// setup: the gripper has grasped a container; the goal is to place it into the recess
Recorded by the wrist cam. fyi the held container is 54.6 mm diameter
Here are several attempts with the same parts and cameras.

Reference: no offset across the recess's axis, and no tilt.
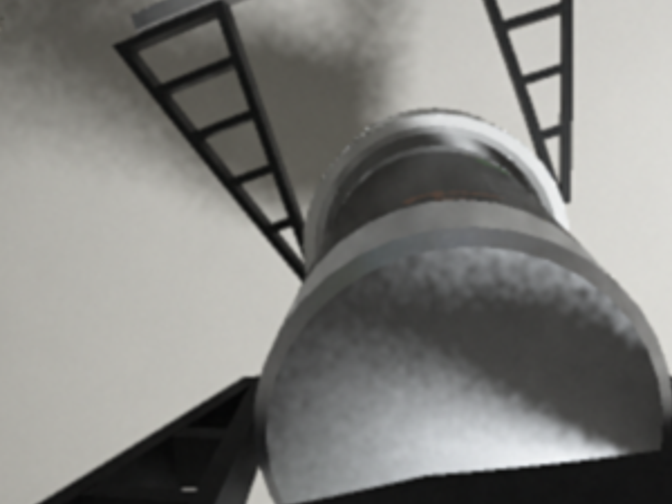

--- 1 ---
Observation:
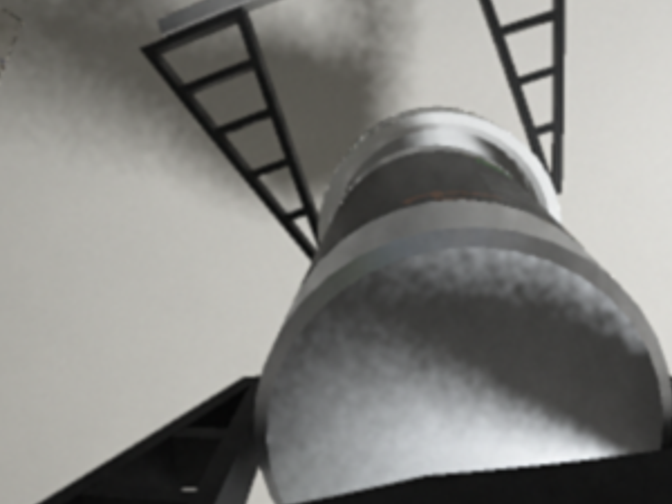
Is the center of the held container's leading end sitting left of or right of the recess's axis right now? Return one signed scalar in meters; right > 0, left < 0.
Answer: -0.0024
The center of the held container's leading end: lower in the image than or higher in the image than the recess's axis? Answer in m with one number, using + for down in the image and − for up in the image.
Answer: -0.0007
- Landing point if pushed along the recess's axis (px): [432, 232]

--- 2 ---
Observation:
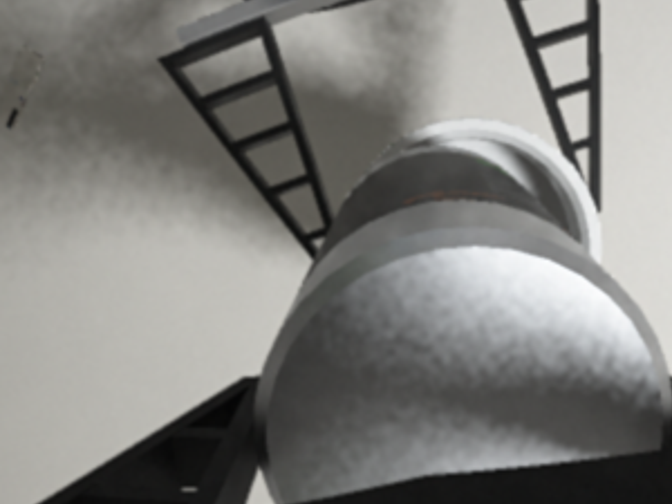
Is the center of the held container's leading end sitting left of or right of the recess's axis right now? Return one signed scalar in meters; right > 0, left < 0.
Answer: -0.0091
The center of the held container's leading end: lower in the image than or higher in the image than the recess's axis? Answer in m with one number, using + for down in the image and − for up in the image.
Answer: -0.0005
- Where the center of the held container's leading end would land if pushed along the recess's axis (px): [437, 248]

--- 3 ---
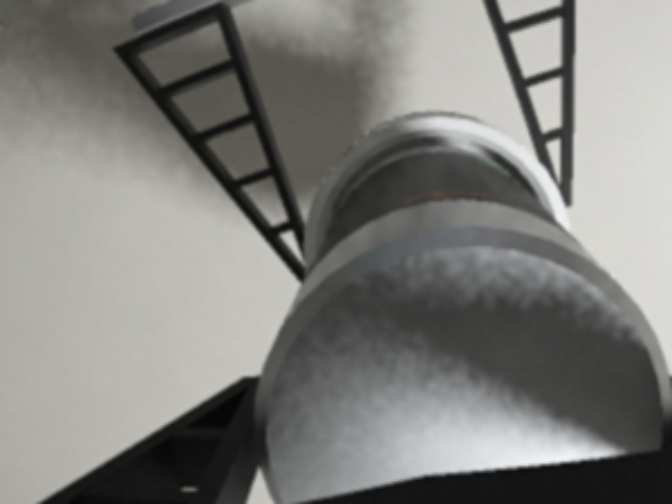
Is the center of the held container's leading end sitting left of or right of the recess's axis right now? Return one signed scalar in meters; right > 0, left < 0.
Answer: -0.0004
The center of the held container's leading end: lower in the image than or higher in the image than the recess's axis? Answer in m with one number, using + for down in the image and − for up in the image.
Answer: -0.0007
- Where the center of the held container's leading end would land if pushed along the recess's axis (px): [436, 249]

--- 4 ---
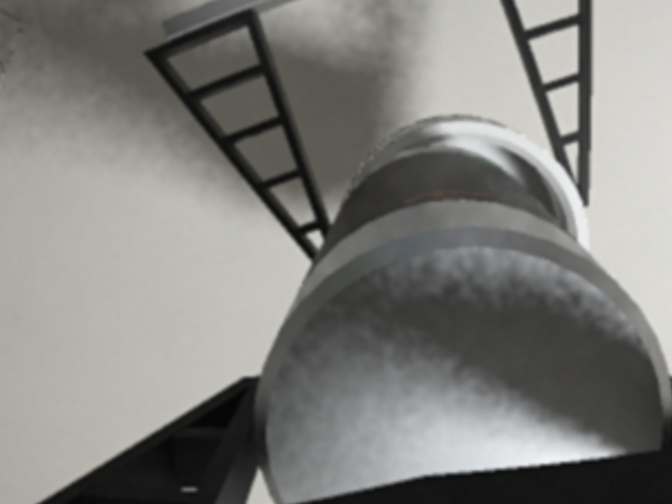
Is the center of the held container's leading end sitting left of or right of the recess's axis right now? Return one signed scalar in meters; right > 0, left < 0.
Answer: -0.0071
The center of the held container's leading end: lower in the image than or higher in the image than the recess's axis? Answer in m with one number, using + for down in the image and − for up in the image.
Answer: -0.0022
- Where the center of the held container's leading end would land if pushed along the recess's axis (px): [436, 242]

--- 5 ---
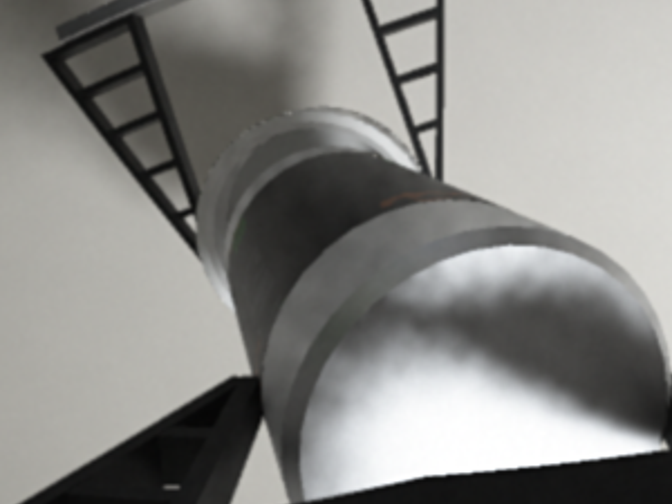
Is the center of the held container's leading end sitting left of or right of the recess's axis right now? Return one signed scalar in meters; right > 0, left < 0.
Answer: 0.0082
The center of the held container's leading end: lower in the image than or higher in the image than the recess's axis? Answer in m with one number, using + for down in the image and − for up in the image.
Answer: -0.0003
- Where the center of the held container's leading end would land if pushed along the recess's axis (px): [340, 231]

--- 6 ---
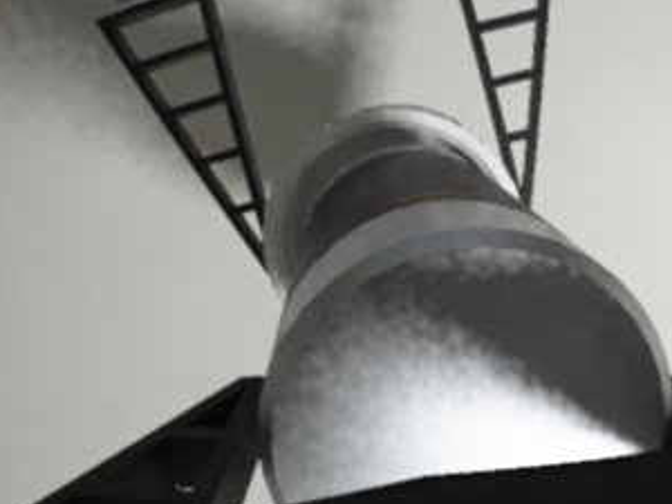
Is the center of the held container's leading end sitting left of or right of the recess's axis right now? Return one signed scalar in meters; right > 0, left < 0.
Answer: 0.0041
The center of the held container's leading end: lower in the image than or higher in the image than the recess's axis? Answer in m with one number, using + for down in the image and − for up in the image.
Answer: 0.0009
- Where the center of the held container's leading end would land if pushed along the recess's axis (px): [409, 244]

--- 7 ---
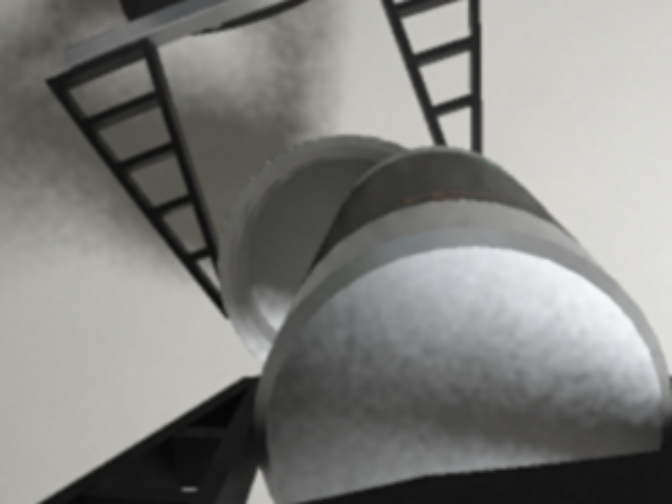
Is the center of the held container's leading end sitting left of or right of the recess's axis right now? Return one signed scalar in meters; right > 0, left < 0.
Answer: 0.0229
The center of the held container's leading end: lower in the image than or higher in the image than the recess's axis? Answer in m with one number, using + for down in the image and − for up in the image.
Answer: -0.0047
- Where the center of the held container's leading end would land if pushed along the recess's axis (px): [435, 248]
